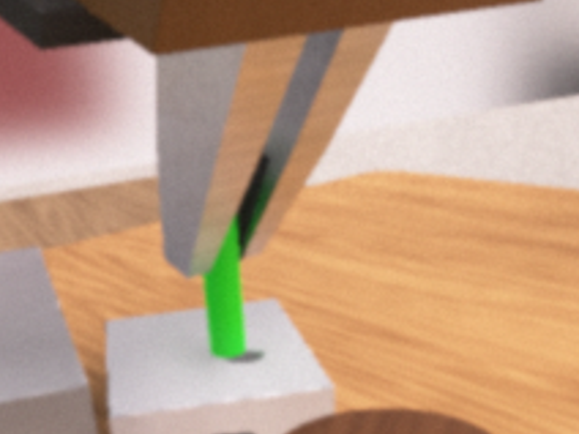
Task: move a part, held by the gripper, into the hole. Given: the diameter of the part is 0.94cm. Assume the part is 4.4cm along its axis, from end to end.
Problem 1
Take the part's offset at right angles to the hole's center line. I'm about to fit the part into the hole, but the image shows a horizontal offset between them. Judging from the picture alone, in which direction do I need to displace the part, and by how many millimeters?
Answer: Right, 4.1 mm.

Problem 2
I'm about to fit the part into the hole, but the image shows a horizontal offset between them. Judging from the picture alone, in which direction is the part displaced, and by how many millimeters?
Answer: Left, 4.1 mm.
